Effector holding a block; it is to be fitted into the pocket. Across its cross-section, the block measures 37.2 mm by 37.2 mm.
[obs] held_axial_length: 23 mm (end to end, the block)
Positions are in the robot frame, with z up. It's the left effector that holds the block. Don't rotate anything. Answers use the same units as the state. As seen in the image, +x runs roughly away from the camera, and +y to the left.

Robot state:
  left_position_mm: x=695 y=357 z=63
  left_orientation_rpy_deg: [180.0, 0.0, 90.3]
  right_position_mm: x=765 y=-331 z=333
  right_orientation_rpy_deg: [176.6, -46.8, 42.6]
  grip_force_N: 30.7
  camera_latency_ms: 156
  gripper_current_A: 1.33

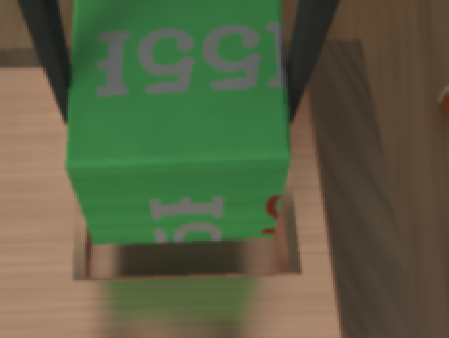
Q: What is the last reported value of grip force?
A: 30.7 N
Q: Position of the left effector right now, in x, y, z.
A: x=695 y=357 z=63
